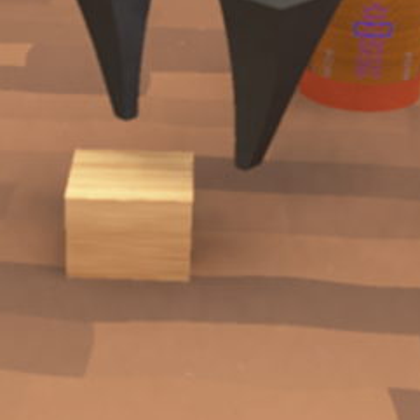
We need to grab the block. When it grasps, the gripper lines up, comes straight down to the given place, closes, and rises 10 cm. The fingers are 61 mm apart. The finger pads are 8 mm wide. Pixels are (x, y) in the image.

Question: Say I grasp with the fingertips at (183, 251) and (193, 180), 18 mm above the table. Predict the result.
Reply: It's held firmly, and lifts cleanly.
